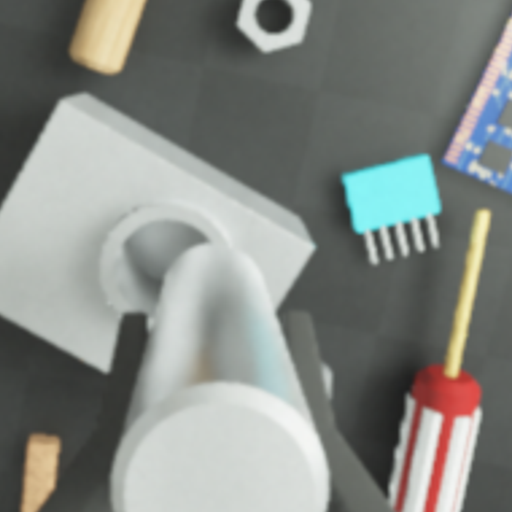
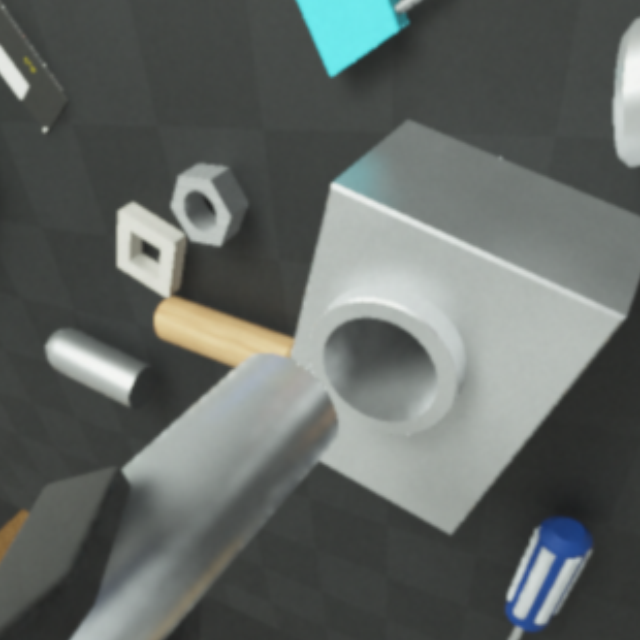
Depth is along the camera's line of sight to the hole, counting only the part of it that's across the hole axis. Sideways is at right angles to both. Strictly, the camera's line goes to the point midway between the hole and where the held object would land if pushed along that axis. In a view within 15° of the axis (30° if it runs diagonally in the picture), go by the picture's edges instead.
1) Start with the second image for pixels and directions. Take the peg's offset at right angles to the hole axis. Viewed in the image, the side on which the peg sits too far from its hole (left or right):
Left
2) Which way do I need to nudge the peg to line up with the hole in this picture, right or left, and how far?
Right, 11 mm
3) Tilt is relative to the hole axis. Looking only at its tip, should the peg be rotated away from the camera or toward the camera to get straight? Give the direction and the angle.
Away from the camera, 3°
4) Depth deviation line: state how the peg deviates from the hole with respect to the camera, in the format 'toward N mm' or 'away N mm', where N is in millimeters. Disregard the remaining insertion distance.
toward 7 mm
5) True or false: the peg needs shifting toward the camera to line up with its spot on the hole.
False
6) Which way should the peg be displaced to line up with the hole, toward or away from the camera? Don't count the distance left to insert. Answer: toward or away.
away
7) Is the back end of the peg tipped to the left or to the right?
left
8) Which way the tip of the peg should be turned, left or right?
It should be turned to the left.
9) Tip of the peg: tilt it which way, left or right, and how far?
4° to the left
